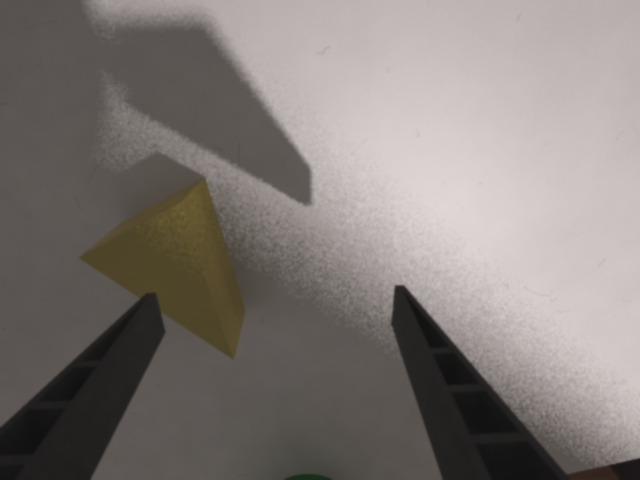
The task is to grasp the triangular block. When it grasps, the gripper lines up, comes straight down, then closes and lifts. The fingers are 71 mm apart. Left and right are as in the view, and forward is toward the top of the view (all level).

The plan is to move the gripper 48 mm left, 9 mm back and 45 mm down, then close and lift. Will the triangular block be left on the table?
No
